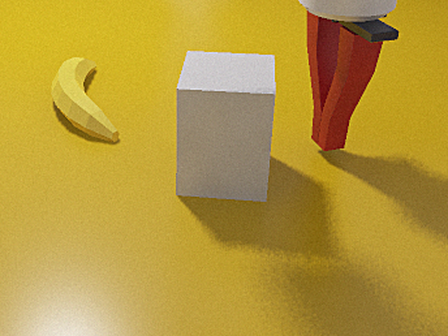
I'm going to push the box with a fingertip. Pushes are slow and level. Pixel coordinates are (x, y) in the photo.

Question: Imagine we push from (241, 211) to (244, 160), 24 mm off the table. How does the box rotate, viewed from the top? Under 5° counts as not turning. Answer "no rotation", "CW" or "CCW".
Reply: CCW
